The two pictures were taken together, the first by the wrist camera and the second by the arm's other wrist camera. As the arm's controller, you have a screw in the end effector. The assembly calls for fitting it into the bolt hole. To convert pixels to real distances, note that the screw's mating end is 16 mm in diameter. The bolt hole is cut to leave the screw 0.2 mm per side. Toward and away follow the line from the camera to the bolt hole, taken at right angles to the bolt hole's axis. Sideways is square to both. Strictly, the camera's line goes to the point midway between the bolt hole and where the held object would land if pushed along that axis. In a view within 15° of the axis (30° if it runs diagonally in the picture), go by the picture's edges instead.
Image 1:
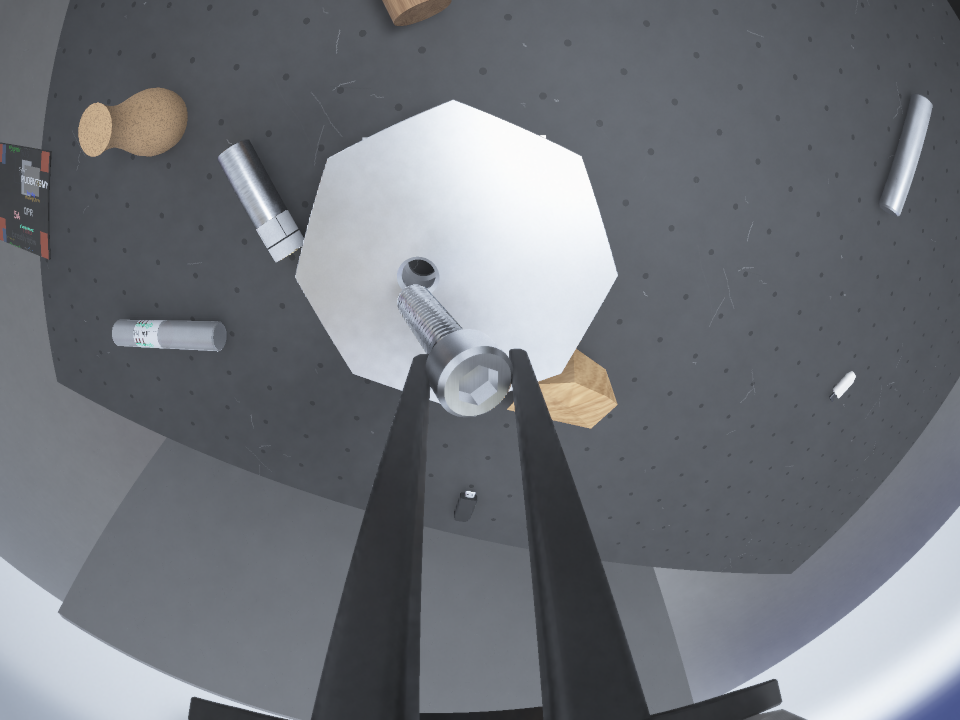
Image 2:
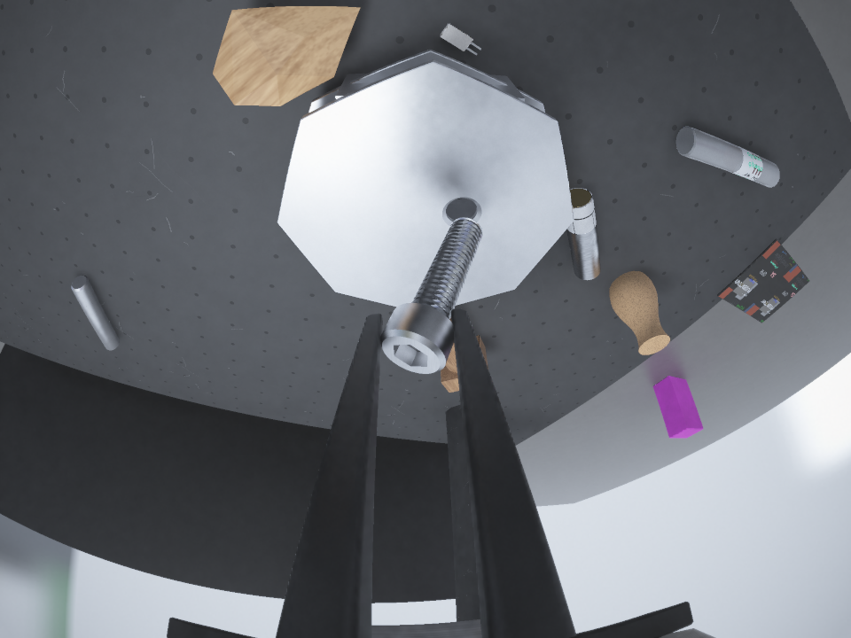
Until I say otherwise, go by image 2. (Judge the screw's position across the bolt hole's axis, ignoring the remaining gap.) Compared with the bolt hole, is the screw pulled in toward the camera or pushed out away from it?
Pulled in
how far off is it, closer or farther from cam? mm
closer, 4.2 mm
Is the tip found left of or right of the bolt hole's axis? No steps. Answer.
Right
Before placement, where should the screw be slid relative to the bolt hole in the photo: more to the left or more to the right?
It should be slid more to the left.
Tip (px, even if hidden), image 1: (413, 300)
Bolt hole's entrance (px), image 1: (418, 277)
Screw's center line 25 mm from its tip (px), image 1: (430, 322)
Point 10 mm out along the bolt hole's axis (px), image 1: (415, 284)
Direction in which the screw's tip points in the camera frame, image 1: [-0.39, -0.46, 0.80]
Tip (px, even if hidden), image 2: (467, 230)
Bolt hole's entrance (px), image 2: (462, 213)
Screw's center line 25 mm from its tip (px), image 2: (451, 265)
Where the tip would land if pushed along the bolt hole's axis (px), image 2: (462, 206)
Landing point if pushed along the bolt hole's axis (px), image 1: (418, 285)
